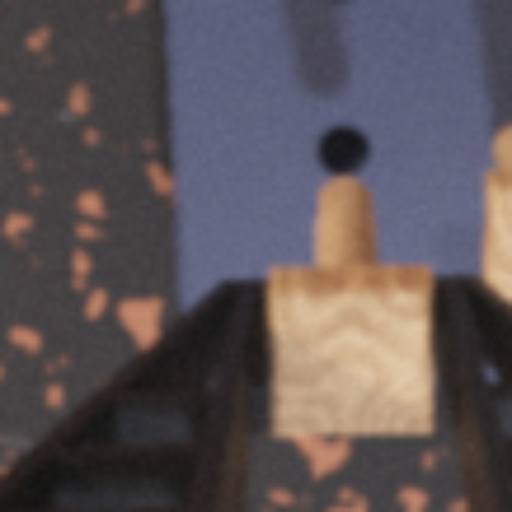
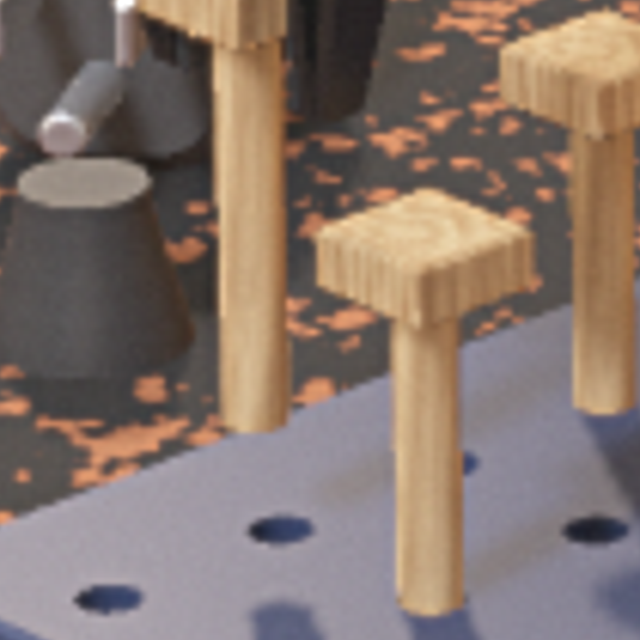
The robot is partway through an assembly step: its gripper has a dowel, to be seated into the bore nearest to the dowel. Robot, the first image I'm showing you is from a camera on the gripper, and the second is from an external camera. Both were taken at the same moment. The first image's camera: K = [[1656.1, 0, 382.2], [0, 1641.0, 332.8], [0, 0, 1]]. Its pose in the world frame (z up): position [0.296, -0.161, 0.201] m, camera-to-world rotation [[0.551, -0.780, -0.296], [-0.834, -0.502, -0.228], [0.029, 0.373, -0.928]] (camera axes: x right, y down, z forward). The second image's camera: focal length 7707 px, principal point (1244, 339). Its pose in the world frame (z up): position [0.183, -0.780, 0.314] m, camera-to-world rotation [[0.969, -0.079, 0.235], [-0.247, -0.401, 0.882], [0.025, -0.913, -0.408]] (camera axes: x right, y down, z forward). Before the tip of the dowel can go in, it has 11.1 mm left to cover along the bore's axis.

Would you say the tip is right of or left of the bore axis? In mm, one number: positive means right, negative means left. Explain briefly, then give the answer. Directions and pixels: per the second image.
Tip at (256, 419), bore at (281, 530)
Gap along the axis ≈ 11.1 mm
Pushed straight in, it lands at (260, 539)
Its miss has a component of 20.9 px left
Scale that way ≈ 11.86 px/mm
Offset = 20.9 / 11.86 = 1.8 mm
Final answer: -1.8
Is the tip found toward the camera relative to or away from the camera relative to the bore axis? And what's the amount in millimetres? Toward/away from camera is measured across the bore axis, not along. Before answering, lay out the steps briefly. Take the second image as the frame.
The second image: tip at (256, 419), bore at (281, 530)
The first image: tip at (345, 203), bore at (343, 151)
Let g be the gap along the axis, d the offset away from the second image's camera, and s the offset to the right in the second image
s ≈ -1.8 mm
In the second image it looks 9.3 mm out along the axis: 0.9 g + 0.43 d = 9.3
In the first image it looks 5.3 mm out along the axis: 0.27 g - 0.64 d - 0.72 s = 5.3
Solving: g = 11.1 mm, d = -1.6 mm
Final answer: toward, 1.6 mm
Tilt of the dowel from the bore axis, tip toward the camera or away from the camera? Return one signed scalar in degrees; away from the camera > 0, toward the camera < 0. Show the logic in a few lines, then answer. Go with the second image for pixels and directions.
If it were straight, the dowel would be seen about 65° from end-on
It's seen about 65° from end-on
Its back end leans 65 - 65 = 0°
Final answer: 0
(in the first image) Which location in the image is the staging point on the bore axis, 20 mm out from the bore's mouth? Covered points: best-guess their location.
(345, 207)
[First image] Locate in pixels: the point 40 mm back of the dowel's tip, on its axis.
(351, 352)
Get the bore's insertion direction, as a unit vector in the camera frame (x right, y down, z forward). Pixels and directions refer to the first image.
[-0.03, -0.37, 0.93]
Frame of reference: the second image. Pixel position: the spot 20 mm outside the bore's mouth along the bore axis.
(274, 315)
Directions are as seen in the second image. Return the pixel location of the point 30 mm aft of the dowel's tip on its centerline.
(248, 90)
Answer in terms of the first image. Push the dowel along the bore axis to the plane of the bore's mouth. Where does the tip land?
(344, 172)
